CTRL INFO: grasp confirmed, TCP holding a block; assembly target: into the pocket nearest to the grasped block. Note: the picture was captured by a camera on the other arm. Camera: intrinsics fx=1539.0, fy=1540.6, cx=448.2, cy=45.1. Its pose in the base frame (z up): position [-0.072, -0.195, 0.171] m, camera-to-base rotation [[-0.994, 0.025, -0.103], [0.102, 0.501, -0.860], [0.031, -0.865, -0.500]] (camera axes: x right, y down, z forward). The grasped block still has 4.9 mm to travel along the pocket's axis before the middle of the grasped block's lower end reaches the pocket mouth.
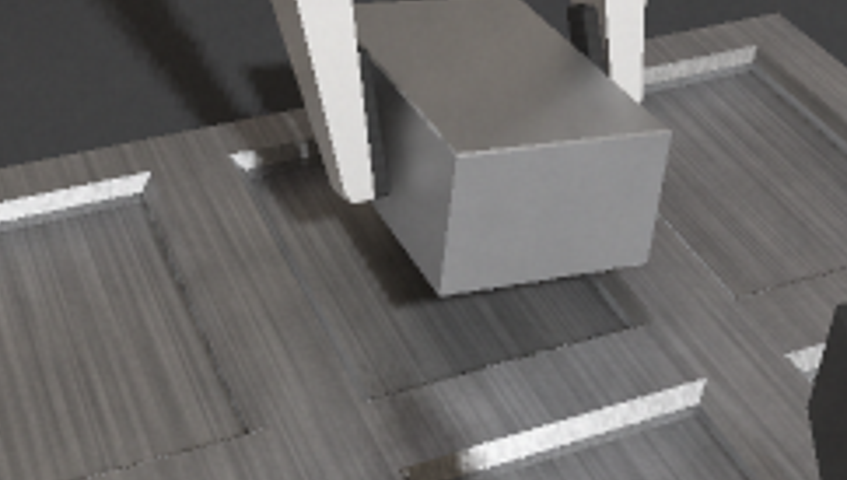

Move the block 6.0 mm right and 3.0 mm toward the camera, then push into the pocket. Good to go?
No. That move goes the wrong way. Swing the block's top 4.2° left and 6.1° toward the camera, pivoting on its lower end. Move the block 6.0 mm left and 3.0 mm toward the camera. Then guide it straight in.
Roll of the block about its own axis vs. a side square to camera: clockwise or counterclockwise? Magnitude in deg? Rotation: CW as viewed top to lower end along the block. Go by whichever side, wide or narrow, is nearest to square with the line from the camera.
Counterclockwise, 28.4°
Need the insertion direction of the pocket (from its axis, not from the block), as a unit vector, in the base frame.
[0.00, 0.00, -1.00]
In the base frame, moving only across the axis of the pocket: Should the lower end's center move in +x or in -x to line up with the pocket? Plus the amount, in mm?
+x, 6.4 mm
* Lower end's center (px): [471, 193]
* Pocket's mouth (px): [428, 232]
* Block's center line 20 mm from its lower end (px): [488, 68]
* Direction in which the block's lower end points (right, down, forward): [-0.11, 0.91, 0.41]
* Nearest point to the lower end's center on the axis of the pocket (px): [429, 204]
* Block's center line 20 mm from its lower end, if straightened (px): [477, 74]
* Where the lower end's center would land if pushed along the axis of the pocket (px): [470, 221]
